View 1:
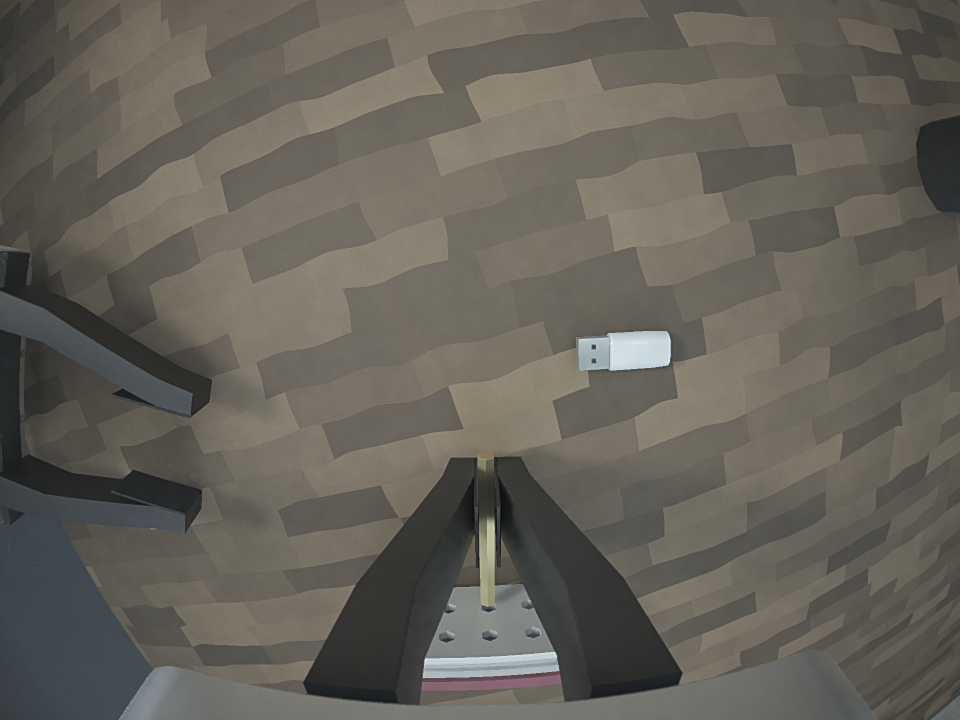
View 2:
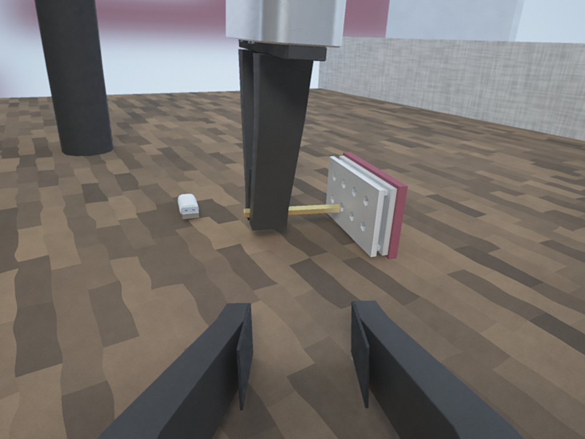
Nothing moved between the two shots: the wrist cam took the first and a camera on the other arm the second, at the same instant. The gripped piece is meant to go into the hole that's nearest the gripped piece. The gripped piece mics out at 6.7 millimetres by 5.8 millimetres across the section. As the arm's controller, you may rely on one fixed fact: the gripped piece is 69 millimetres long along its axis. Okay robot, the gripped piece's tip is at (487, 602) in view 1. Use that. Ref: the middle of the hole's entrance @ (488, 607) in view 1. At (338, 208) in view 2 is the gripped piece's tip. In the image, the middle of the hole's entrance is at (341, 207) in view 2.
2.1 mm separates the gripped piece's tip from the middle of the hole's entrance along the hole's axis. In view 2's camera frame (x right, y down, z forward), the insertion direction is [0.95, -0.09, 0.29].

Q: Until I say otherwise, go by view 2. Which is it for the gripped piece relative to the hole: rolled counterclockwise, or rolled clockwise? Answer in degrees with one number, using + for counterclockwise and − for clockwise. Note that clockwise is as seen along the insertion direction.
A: -1
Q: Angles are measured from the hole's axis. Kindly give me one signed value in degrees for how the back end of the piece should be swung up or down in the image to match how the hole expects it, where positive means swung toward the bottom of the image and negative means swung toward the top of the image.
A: +2°
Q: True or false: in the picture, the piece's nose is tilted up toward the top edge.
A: False
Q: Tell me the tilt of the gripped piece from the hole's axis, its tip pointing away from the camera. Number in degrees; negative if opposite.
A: -1
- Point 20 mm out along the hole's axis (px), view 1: (486, 570)
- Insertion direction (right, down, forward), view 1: [0.05, 0.98, 0.20]
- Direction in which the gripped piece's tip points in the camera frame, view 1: [0.02, 0.97, 0.22]
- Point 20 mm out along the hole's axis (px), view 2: (315, 209)
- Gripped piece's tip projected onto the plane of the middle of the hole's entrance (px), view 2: (341, 208)
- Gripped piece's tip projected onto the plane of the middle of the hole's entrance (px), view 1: (487, 606)
